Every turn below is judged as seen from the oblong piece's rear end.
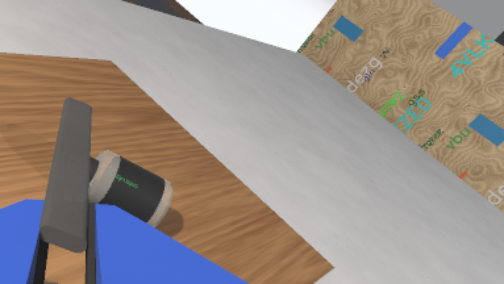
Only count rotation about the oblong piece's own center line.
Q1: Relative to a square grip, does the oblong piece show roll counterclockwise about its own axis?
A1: No

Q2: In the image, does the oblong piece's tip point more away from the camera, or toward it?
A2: Away
